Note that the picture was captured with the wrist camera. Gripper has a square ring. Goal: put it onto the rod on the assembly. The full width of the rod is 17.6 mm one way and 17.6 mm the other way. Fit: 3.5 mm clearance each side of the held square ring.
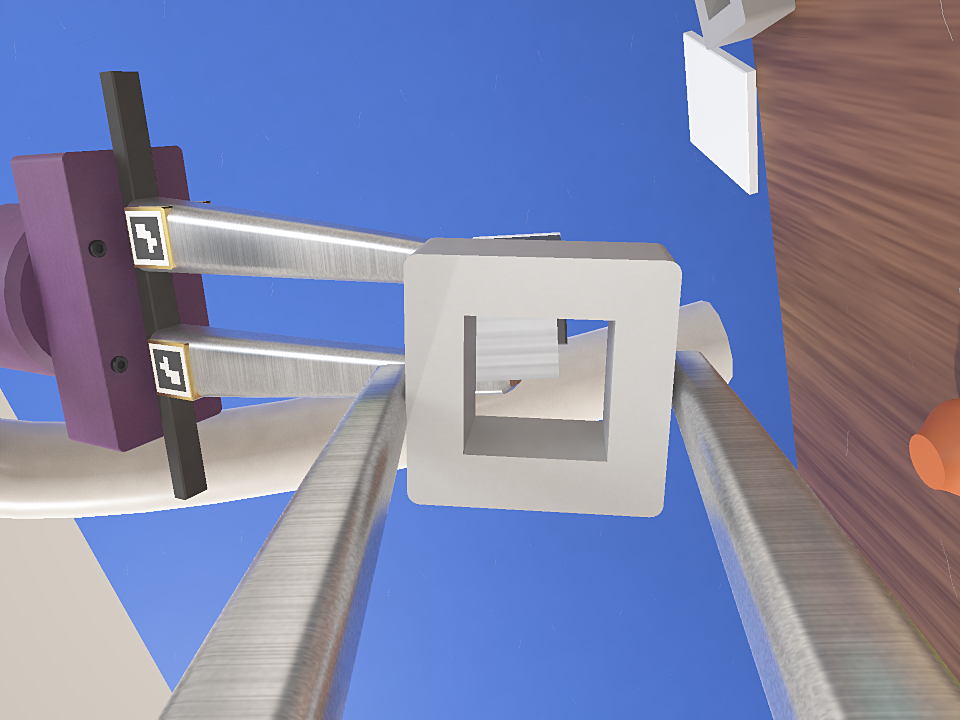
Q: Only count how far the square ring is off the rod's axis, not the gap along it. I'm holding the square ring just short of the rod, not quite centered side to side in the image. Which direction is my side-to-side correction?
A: Leftward.

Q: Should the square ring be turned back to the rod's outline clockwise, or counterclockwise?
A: counterclockwise

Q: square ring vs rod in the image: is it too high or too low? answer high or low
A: high

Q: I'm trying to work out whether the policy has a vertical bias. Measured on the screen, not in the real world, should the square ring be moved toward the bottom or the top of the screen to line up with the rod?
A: Bottom

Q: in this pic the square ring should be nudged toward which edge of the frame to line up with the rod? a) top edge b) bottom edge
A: b

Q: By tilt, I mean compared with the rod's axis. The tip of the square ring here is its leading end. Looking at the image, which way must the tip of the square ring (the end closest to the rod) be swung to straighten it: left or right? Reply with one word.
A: left

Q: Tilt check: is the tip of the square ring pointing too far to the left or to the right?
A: right

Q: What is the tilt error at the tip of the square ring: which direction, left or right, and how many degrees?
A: Right, 3°

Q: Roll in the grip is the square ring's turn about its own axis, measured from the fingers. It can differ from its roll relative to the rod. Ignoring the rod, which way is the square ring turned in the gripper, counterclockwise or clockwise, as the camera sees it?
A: It's turned clockwise in the gripper.

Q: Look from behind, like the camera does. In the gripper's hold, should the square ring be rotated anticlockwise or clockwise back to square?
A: It should be rotated anticlockwise by 4 degrees.

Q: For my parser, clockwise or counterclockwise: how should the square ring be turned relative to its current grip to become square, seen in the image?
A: counterclockwise
